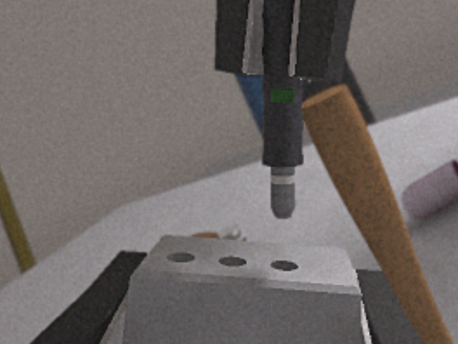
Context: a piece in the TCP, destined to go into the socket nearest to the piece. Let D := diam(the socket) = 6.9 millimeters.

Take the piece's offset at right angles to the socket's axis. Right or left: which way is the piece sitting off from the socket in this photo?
left
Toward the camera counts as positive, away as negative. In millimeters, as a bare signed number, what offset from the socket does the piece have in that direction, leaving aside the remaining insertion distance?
3.6
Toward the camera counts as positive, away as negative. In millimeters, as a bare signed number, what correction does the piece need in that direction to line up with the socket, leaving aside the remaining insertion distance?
-3.6
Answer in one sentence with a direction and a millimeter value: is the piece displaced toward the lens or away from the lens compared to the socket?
It is displaced 3.6 mm toward the lens.
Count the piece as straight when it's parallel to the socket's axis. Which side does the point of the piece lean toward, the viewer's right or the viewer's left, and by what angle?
The viewer's right, 4°
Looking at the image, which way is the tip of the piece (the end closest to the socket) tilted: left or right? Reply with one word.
right
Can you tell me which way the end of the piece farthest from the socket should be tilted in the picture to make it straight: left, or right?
Right
